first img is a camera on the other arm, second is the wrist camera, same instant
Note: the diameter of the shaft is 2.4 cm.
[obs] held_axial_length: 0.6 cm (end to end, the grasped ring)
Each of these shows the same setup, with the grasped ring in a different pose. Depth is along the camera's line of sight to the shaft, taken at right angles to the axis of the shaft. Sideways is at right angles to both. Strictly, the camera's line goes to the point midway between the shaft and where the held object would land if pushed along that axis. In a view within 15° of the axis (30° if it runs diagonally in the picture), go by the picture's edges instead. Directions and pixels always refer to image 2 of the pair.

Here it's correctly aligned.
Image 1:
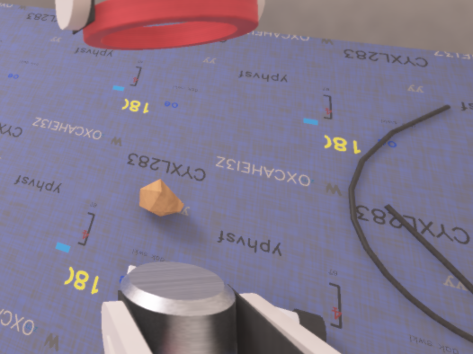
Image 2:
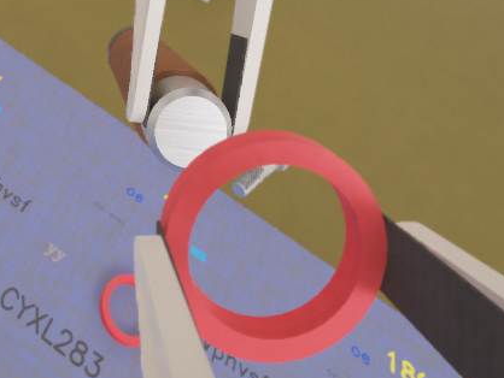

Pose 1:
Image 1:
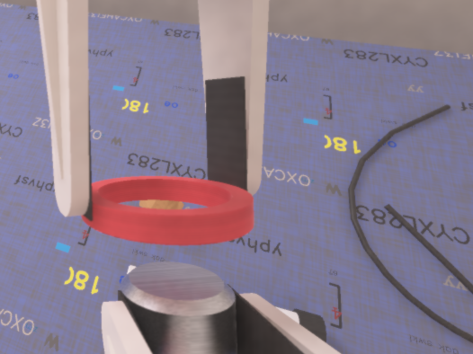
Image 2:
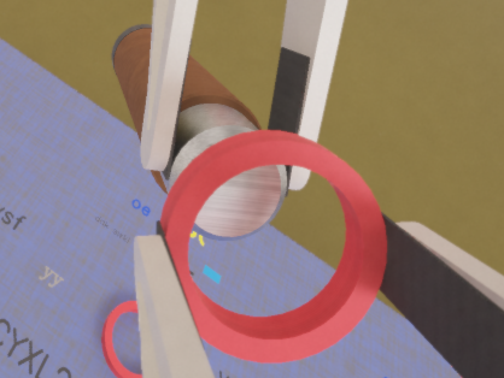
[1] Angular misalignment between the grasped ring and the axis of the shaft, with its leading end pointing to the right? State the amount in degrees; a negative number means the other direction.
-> -1
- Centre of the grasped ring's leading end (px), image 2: (263,234)
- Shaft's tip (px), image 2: (231,188)
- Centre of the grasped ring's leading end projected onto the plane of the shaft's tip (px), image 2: (238,196)
